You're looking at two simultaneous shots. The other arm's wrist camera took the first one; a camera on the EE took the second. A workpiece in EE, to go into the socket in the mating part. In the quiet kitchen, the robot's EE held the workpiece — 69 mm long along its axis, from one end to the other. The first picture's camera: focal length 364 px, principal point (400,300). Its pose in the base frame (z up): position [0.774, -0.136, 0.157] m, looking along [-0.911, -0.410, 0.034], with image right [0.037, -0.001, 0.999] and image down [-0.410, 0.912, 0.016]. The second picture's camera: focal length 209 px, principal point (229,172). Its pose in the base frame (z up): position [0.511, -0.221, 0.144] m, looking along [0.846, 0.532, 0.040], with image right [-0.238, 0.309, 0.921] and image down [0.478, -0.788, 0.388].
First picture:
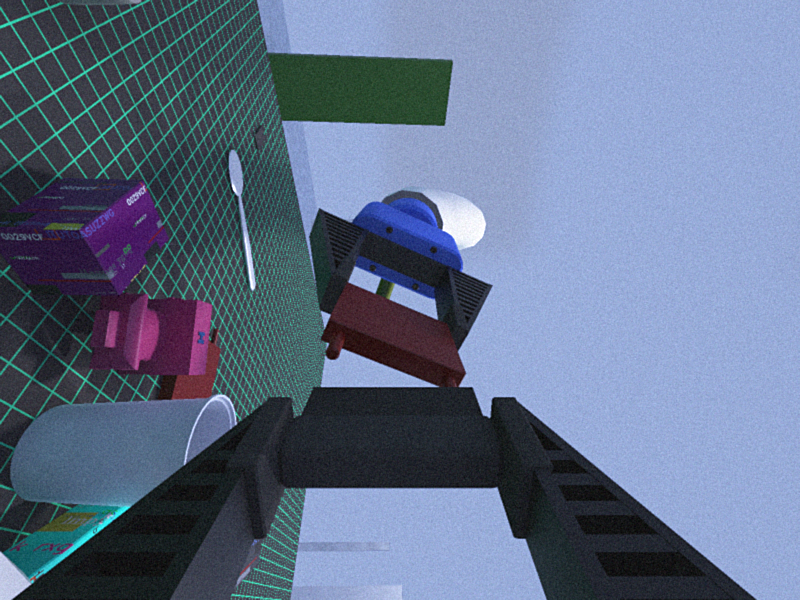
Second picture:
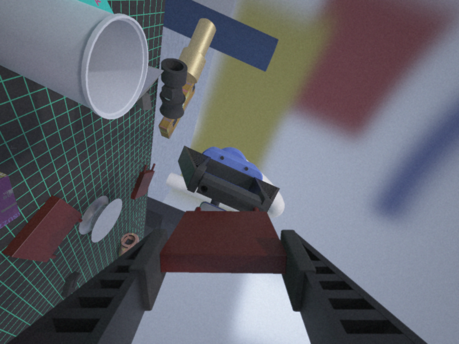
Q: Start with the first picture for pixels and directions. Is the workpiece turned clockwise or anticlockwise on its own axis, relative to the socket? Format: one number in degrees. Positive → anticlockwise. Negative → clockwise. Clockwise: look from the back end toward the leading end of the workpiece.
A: 24

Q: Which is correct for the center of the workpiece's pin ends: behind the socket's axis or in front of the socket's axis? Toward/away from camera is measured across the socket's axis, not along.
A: in front

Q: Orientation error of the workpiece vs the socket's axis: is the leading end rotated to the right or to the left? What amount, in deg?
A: 1° right
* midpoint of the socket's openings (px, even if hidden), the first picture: (393,398)
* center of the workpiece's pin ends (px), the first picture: (394,378)
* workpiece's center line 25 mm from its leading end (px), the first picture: (394,346)
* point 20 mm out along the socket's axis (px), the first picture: (394,369)
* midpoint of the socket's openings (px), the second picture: (230,200)
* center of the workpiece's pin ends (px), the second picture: (226,209)
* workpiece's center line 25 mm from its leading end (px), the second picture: (225,222)
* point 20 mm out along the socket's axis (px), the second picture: (230,210)
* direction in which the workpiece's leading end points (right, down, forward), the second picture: [0.01, -0.16, 0.99]
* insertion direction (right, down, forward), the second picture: [0.00, -0.17, 0.99]
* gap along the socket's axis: 0.0004 m
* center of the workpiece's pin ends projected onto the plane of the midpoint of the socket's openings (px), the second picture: (226,209)
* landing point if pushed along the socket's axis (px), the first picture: (394,379)

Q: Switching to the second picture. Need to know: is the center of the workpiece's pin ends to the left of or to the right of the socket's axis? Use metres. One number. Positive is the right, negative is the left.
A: -0.0024

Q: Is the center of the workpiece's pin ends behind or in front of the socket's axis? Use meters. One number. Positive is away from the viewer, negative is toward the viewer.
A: 0.0067

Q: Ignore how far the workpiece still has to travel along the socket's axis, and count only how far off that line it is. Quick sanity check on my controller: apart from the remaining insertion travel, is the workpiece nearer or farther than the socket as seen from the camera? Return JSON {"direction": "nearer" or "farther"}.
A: {"direction": "farther"}
